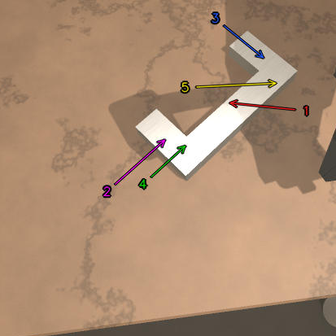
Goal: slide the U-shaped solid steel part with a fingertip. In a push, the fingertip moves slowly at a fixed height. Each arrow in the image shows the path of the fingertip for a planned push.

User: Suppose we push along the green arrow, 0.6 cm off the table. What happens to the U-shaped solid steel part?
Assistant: It slides along with almost no turn.
